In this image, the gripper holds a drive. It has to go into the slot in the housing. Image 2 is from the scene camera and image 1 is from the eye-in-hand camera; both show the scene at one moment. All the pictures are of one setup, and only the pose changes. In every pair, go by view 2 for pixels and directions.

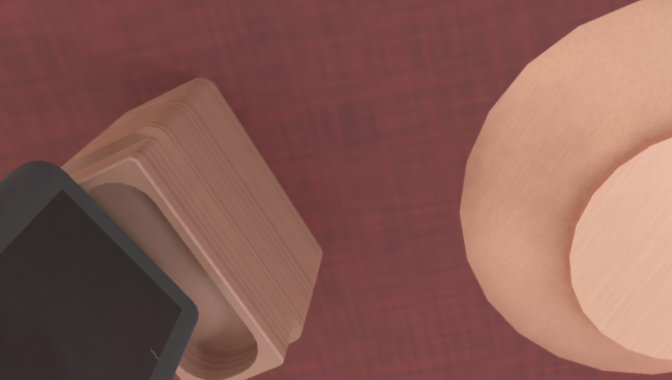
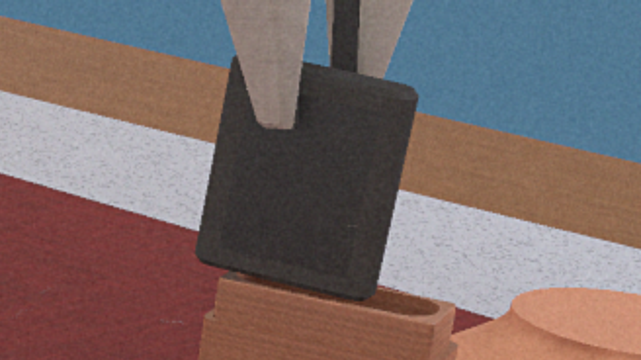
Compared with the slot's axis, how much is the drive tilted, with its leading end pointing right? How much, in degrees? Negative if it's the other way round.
-3.0
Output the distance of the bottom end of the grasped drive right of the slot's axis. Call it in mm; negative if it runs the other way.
-12.4
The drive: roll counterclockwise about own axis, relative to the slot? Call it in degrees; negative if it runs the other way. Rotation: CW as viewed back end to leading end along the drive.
5.1
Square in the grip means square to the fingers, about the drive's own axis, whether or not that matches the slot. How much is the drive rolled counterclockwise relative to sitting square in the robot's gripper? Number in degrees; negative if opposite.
30.5
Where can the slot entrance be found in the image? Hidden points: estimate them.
(337, 290)
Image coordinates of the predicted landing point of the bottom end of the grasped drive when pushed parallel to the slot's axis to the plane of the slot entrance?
(282, 283)

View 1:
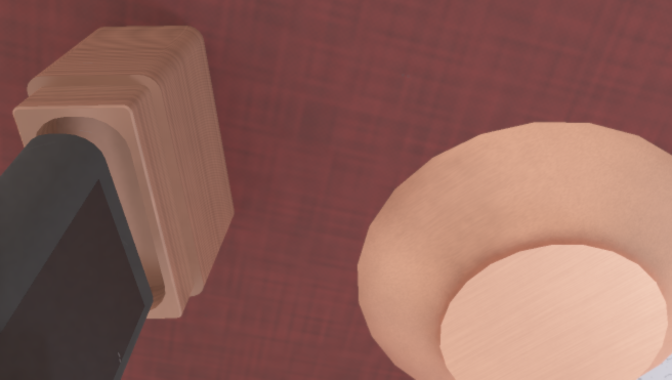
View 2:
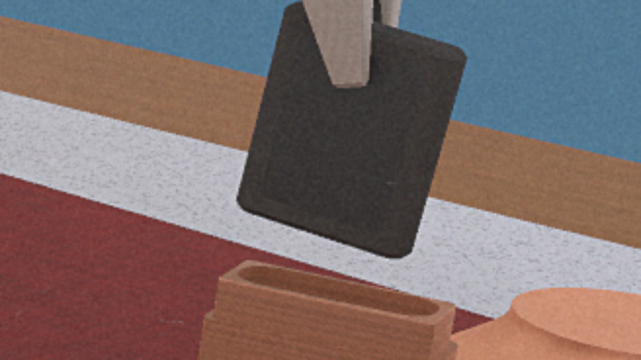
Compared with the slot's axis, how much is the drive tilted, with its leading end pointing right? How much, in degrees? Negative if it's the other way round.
-6.2
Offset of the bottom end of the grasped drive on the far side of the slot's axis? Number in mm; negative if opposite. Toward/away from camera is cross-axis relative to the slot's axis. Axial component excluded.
6.9
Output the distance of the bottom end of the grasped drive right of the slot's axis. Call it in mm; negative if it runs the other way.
-5.5
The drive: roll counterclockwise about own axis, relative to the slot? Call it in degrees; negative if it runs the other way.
-0.4
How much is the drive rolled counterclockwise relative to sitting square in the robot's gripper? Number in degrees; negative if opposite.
-0.4
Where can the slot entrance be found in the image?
(337, 290)
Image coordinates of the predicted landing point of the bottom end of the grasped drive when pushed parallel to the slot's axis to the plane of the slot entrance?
(314, 279)

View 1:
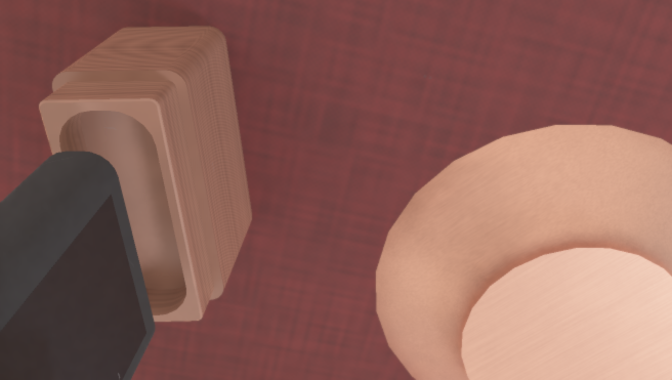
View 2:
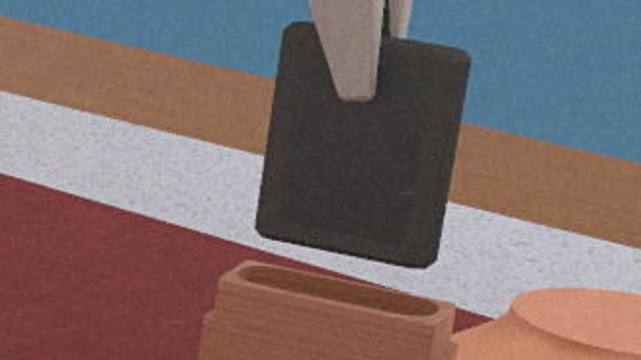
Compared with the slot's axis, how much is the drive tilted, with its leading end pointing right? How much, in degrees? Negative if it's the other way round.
0.0
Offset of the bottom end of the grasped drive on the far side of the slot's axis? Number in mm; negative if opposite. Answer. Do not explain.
0.0
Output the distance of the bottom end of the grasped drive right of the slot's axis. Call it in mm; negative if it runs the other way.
0.0
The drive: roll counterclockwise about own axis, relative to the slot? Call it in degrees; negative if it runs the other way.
0.0
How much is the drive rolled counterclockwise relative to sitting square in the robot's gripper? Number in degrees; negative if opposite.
0.0
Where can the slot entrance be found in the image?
(337, 290)
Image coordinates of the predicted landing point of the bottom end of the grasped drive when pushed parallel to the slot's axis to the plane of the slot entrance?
(337, 290)

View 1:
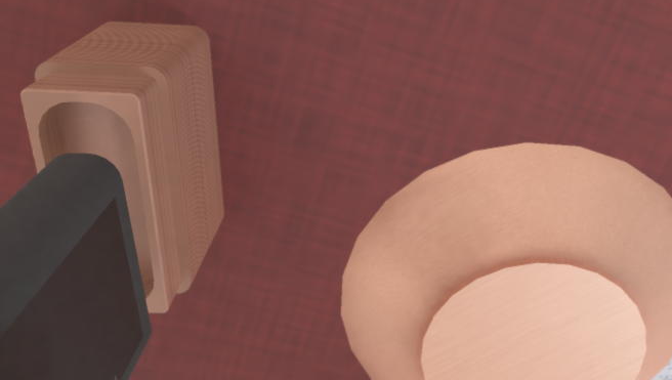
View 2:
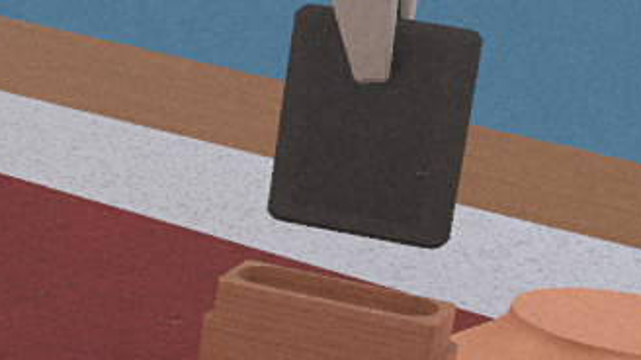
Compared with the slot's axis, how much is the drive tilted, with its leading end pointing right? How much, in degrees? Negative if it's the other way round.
0.3
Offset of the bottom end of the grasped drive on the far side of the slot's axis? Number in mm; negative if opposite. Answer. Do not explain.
6.0
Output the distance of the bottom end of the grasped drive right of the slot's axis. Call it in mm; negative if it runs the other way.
2.1
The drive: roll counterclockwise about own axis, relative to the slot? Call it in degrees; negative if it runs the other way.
2.0
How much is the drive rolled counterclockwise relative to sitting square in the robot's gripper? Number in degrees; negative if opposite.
-2.0
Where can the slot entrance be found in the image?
(337, 290)
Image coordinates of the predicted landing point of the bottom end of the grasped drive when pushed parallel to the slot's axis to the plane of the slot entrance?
(348, 285)

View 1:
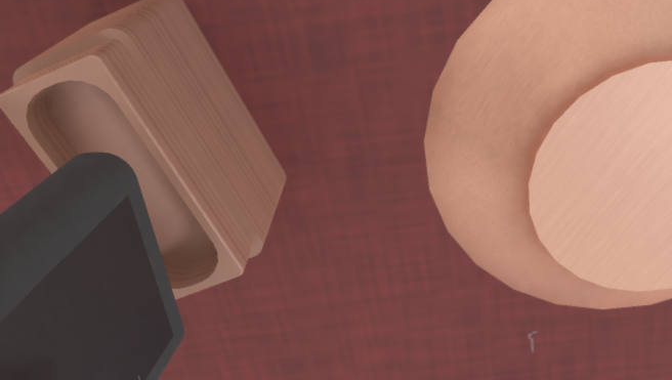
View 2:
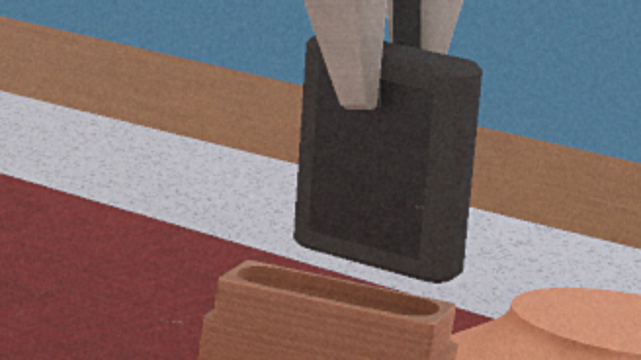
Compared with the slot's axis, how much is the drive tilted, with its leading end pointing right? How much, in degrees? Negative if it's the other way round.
4.4
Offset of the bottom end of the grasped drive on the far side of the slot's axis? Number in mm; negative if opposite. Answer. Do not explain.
-1.9
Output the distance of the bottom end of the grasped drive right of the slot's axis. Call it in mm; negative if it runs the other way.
7.5
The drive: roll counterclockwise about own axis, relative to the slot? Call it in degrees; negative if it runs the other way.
-17.6
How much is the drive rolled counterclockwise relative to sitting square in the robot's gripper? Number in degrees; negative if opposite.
4.5
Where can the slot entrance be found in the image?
(337, 290)
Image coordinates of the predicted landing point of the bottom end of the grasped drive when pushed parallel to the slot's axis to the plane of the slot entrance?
(370, 297)
